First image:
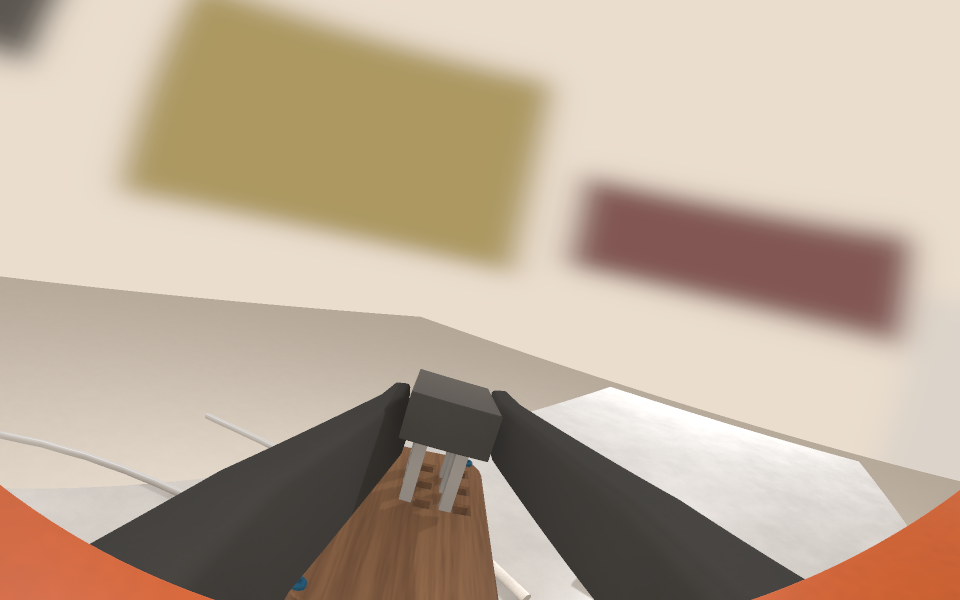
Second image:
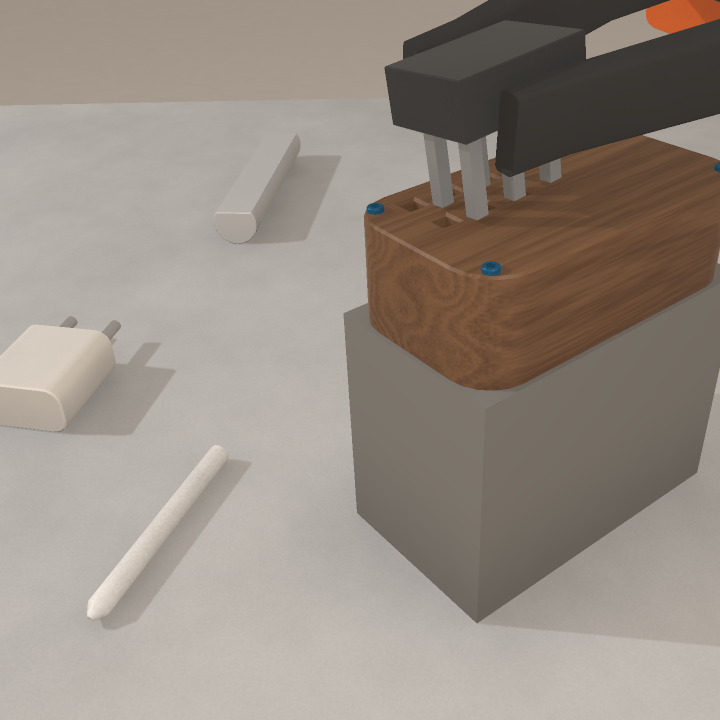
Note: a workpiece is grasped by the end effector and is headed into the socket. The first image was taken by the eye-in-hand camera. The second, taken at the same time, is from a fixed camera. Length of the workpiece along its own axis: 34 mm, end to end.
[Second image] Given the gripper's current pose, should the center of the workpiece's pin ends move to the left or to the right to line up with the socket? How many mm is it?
left, 7.5 mm

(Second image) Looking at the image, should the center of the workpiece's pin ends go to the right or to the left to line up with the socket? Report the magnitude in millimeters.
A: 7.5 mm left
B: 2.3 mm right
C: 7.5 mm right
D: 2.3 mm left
A

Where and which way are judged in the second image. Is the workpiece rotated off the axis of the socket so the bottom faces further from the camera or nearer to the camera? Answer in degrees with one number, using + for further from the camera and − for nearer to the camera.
0

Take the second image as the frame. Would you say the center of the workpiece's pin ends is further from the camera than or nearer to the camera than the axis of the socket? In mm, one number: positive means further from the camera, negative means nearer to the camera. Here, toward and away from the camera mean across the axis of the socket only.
-0.5

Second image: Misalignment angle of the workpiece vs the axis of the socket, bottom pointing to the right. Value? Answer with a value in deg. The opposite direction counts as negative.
7
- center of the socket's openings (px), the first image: (442, 487)
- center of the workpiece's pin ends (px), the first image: (426, 486)
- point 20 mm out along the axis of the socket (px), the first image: (454, 435)
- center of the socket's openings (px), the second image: (465, 197)
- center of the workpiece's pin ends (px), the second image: (497, 190)
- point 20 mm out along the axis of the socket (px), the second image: (467, 117)
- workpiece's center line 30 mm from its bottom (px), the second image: (485, 66)
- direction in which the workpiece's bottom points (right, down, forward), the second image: [0.17, 0.83, 0.54]
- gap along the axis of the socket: 2.0 mm
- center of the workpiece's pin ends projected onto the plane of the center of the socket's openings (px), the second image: (496, 198)
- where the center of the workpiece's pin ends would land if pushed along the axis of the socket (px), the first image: (425, 491)
